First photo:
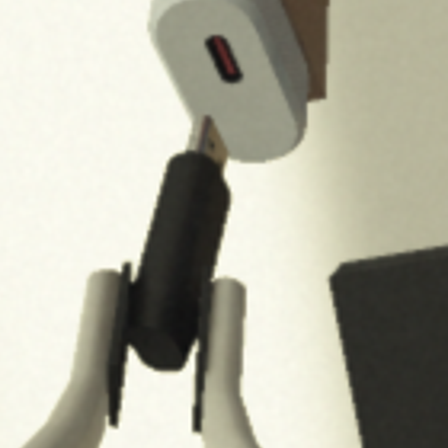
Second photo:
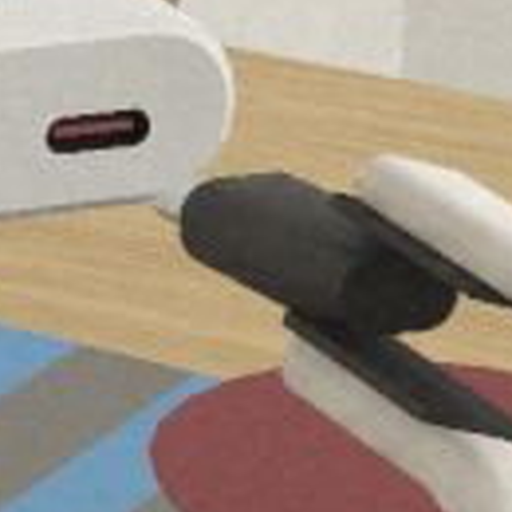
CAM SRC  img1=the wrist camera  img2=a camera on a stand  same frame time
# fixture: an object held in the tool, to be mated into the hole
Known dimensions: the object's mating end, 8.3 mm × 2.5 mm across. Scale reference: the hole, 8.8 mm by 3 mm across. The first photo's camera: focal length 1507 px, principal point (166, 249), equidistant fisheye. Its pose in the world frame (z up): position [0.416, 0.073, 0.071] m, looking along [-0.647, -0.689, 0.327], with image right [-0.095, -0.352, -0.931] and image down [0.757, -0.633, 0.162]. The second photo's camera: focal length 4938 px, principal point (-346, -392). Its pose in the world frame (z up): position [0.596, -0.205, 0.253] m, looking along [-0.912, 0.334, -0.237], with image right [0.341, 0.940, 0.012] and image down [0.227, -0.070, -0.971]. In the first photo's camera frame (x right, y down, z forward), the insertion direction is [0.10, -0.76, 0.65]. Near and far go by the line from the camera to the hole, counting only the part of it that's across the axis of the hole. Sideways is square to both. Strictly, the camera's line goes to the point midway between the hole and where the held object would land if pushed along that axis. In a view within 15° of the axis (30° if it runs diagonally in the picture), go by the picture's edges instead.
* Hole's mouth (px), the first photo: (224, 59)
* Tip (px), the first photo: (211, 135)
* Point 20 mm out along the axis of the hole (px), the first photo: (212, 170)
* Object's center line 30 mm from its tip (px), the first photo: (159, 336)
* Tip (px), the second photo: (203, 196)
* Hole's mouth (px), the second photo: (98, 131)
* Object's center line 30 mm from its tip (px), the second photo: (386, 288)
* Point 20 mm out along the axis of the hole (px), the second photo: (213, 220)
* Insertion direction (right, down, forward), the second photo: [-0.34, -0.23, 0.91]
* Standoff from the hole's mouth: 15 mm
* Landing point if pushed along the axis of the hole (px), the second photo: (114, 129)
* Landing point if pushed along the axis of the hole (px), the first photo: (220, 51)
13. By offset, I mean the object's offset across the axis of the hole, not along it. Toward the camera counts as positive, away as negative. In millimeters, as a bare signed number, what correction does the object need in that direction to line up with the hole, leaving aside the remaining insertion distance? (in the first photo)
-1
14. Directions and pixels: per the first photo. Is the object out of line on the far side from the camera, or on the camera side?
On the camera side, 1 mm.
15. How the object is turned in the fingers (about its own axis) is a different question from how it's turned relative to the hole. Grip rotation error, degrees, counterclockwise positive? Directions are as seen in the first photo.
+21°
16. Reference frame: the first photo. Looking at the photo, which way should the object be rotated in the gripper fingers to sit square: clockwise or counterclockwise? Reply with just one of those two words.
clockwise
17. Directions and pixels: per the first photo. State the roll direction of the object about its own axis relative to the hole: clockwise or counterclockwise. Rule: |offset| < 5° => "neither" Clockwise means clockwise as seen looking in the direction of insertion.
neither
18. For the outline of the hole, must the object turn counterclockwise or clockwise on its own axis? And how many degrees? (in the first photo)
Counterclockwise, 1°
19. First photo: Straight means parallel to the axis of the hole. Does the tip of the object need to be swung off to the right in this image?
No.
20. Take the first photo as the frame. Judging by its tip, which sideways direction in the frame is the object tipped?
Right
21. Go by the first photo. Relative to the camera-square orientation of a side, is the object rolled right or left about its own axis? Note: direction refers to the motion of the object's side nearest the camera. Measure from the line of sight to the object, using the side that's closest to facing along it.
Left
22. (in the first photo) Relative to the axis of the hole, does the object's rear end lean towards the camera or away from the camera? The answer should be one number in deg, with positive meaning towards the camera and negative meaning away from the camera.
-5
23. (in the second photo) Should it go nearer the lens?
Yes
